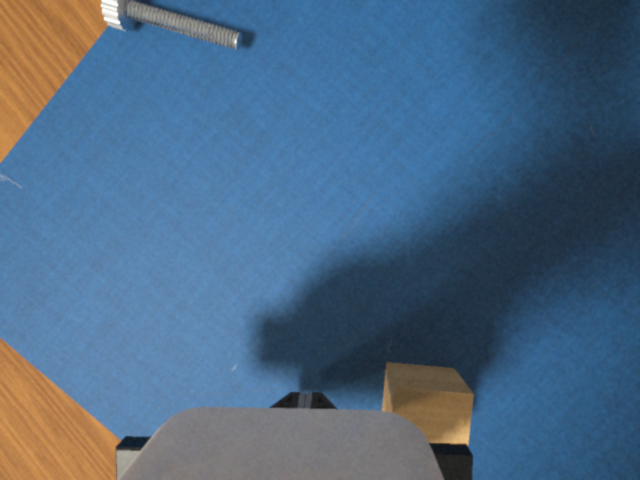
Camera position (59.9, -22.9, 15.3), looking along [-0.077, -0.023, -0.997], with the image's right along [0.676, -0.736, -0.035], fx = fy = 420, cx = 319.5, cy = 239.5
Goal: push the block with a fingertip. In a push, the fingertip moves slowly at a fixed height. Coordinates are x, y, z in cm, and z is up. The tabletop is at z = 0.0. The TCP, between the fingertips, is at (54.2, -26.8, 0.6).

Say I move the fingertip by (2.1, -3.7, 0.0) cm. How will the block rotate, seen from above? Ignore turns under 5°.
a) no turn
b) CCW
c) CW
b
